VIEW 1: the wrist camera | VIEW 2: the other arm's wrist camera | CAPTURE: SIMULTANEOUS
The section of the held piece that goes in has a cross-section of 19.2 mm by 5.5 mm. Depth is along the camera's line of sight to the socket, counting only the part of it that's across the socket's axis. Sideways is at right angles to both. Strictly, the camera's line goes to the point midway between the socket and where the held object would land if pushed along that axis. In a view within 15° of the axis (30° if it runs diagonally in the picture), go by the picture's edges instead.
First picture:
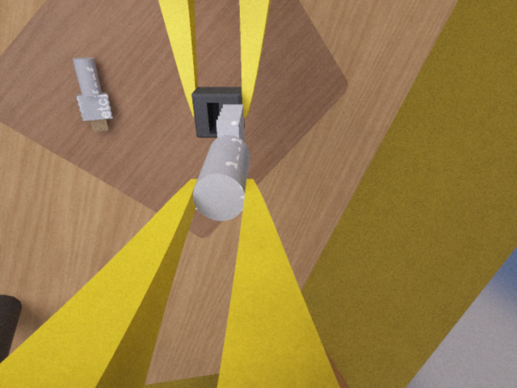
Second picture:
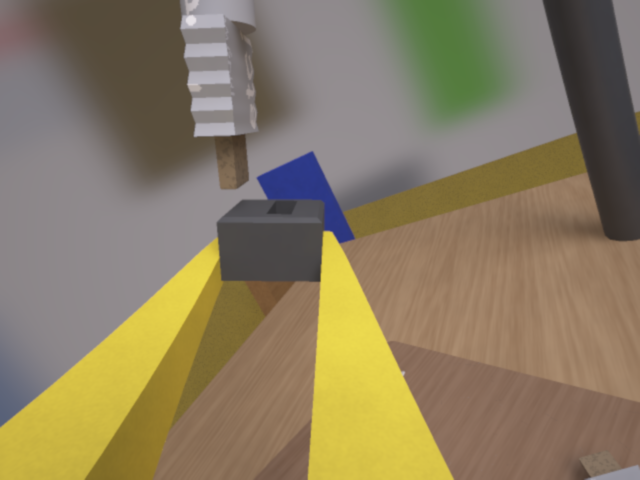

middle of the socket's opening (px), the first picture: [214, 118]
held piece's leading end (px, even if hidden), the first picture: [236, 124]
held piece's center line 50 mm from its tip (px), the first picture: [229, 156]
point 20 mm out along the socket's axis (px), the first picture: [208, 128]
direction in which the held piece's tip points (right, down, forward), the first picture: [0.01, -0.52, 0.85]
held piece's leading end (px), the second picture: [235, 184]
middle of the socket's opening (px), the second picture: [283, 206]
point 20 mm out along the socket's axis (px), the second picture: [281, 148]
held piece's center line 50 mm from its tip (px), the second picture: [220, 24]
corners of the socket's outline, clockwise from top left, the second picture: [275, 200], [297, 200], [291, 214], [266, 214]
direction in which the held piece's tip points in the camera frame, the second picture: [0.03, 0.96, 0.29]
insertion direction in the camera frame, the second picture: [0.00, 0.96, 0.29]
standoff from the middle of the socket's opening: 7.3 mm
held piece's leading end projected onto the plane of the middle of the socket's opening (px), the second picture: [237, 205]
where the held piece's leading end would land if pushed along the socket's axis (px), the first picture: [238, 121]

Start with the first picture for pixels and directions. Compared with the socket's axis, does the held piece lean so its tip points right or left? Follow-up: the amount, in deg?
left, 2°

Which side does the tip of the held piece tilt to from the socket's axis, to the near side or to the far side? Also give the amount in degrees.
far side, 1°

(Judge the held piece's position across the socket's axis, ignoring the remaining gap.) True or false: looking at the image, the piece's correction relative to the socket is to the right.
False

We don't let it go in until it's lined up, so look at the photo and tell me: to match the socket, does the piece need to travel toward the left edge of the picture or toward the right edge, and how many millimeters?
Toward the left edge, 15.6 mm

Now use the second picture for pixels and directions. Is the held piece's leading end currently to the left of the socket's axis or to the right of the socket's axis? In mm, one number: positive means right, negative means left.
-15.9
